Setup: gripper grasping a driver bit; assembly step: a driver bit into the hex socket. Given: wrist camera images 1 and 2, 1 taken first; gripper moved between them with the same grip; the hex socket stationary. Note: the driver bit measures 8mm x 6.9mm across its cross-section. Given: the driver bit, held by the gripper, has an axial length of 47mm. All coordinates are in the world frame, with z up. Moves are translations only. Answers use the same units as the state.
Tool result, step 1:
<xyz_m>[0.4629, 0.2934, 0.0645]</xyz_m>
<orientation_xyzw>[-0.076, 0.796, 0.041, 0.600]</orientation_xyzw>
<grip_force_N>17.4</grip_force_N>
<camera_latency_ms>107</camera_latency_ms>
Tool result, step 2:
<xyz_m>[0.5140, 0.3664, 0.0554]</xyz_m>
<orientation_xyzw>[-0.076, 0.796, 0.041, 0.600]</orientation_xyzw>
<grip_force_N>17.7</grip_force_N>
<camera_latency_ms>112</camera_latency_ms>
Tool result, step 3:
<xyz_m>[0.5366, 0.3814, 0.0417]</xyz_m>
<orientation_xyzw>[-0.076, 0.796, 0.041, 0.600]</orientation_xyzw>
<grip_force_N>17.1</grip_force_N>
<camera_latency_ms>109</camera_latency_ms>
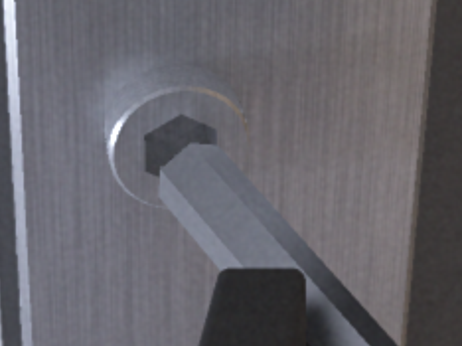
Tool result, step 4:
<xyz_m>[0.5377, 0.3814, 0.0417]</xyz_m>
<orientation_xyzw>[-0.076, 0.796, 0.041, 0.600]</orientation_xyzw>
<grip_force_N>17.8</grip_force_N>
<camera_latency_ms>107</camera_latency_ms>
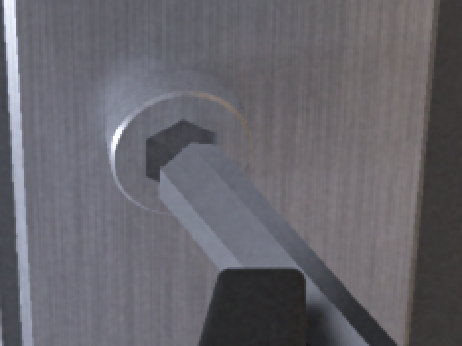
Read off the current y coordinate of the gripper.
0.3814
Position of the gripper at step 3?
[0.5366, 0.3814, 0.0417]
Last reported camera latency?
107 ms
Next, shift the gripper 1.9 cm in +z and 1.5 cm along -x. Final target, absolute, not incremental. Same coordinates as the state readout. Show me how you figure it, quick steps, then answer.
Now at [0.5377, 0.3814, 0.0417]
Move by [-0.0150, 0.0000, 0.0190]
x: 0.5377 - 0.0150 = 0.5227
y: 0.3814 + 0.0000 = 0.3814
z: 0.0417 + 0.0190 = 0.0607
So: [0.5227, 0.3814, 0.0607]
